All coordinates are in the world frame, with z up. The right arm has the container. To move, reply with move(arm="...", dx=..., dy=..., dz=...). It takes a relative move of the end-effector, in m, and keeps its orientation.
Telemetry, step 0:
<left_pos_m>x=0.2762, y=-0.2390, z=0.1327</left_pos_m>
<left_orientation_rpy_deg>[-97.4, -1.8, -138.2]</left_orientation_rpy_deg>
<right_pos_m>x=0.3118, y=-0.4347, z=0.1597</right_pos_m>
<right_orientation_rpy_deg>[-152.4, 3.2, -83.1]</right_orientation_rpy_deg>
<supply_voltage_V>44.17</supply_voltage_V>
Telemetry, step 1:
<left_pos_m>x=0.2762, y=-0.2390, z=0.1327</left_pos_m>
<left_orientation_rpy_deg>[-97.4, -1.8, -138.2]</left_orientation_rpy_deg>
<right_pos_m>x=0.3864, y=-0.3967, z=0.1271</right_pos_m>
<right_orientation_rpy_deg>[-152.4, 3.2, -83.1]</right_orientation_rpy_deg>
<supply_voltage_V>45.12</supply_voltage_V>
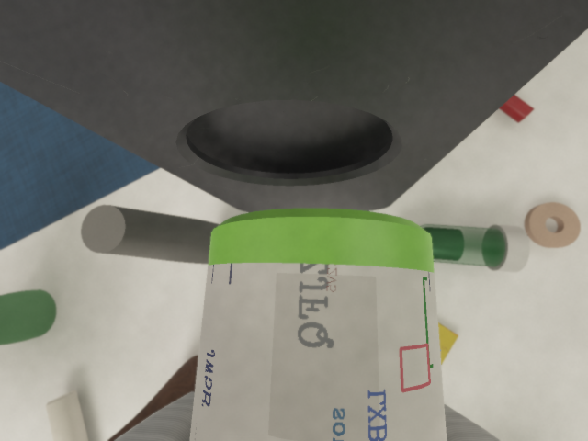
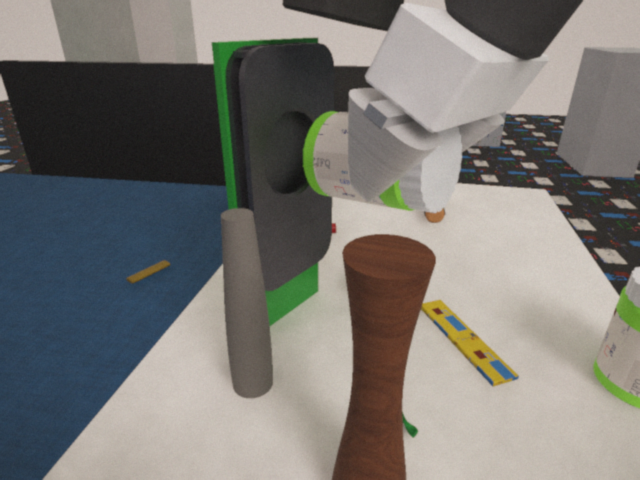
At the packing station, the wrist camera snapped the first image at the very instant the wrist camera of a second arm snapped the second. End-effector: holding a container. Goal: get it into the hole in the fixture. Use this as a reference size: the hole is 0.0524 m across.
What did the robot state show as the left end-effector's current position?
x=0.2762, y=-0.2390, z=0.1327
